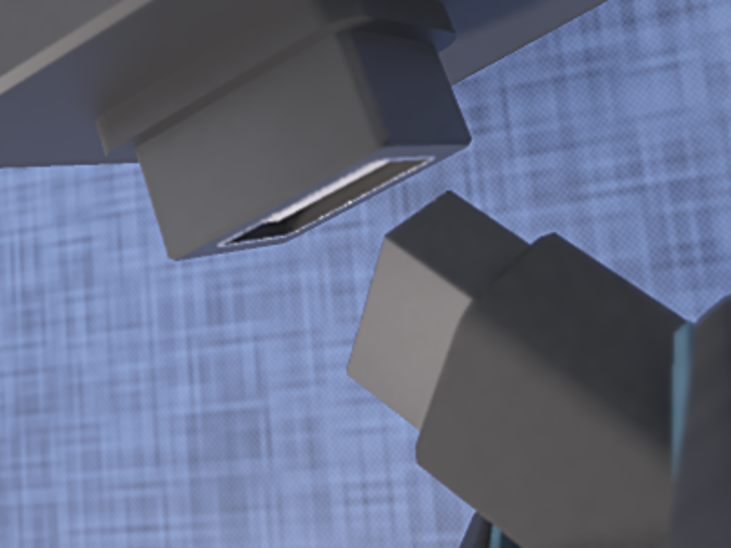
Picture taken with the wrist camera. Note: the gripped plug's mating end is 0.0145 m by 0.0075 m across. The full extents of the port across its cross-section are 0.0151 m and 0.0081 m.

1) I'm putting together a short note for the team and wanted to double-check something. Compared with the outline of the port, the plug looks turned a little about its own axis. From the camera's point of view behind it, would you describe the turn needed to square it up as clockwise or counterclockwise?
Clockwise
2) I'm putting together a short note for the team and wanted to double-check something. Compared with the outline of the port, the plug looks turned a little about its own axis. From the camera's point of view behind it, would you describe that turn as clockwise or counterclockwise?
Counterclockwise
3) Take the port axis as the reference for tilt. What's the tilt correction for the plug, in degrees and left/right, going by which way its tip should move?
29.5° right
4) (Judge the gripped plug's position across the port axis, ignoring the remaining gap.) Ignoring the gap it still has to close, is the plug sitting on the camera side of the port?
Yes
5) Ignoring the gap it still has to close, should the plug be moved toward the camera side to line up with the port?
No
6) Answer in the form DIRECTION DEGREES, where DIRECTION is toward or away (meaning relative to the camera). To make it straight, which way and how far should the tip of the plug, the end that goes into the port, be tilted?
toward 17.9
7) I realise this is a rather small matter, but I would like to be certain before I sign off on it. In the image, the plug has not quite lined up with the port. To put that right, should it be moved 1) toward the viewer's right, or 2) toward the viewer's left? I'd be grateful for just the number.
2
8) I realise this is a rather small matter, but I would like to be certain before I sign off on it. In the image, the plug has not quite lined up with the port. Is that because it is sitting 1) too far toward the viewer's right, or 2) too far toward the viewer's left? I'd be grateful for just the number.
1
